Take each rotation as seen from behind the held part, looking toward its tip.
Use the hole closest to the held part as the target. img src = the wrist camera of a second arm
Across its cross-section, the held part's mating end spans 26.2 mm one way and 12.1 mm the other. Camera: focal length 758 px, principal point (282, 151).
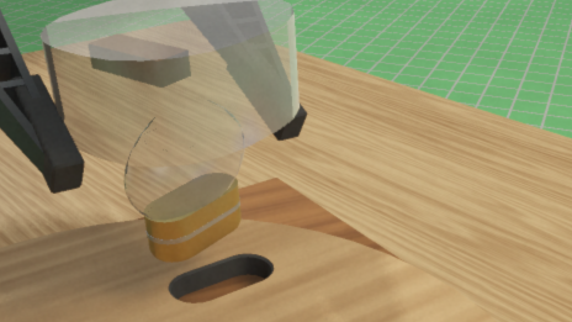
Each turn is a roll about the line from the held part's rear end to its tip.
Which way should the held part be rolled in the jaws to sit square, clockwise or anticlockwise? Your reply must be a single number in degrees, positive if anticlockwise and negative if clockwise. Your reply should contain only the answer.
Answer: -16
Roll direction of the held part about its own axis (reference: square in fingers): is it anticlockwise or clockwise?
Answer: anticlockwise
